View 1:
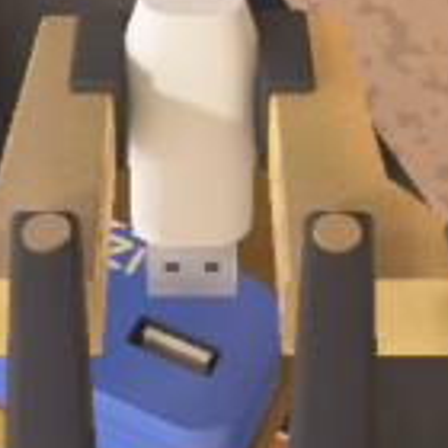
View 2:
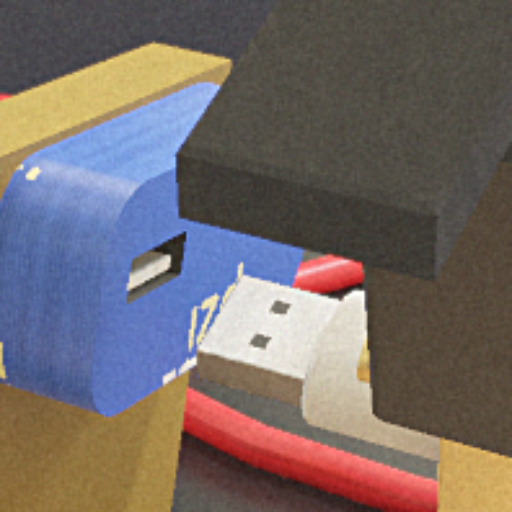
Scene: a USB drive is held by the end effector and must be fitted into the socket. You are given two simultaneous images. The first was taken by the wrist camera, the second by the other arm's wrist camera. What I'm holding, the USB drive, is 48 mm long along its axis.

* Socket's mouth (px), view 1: [174, 345]
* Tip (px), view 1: [192, 283]
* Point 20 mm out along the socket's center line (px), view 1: [182, 246]
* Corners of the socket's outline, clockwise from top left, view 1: [141, 313], [224, 349], [208, 379], [124, 341]
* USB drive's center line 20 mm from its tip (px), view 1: [192, 173]
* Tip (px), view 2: [219, 326]
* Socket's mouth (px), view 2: [157, 267]
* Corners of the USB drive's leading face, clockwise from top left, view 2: [241, 273], [242, 304], [196, 379], [195, 348]
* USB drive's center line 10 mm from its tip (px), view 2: [310, 350]
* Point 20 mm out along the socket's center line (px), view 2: [333, 315]
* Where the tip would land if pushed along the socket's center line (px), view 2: [151, 306]
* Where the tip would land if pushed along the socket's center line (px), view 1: [188, 320]

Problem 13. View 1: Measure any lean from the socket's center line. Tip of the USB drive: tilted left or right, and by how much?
Right by 4°

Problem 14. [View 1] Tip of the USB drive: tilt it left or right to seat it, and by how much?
Left by 4°

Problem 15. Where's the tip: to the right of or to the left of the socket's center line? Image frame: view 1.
Right

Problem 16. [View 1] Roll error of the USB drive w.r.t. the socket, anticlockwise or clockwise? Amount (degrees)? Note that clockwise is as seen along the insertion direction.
25° anticlockwise

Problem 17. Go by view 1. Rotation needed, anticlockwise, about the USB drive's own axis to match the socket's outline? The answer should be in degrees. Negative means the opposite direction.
-25

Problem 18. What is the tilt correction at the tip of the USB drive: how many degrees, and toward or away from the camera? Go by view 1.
3° away from the camera

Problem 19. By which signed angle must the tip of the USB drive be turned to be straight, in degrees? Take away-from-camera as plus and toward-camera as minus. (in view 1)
+3°

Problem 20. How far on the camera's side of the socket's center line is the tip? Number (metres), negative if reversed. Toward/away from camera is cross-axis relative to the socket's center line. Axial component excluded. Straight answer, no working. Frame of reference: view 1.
-0.0042

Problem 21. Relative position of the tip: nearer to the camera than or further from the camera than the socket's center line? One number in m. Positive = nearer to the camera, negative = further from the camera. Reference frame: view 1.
-0.0042
